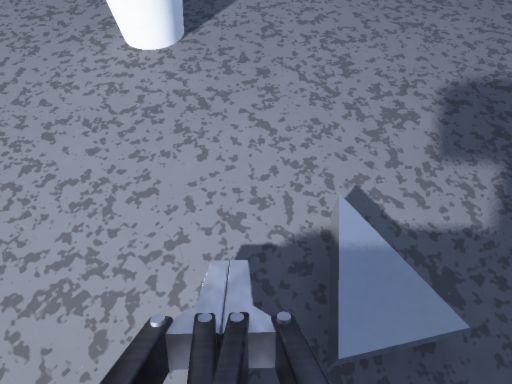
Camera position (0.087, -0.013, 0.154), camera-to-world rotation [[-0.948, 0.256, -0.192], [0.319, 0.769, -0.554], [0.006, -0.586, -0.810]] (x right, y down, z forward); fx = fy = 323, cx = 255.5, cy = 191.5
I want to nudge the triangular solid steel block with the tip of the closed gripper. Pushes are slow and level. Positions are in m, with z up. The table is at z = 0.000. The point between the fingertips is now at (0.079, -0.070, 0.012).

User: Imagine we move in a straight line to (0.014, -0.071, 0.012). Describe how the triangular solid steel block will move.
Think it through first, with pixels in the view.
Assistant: The push goes from (230, 273) to (354, 230).
In the view, it goes mostly right.
The center of mass is at (371, 291).
The push's line passes above the center of mass.
Pushing right, above the center of mass, turns it clockwise.
Answer: It slides, and turns clockwise by about 25° (seen from above).
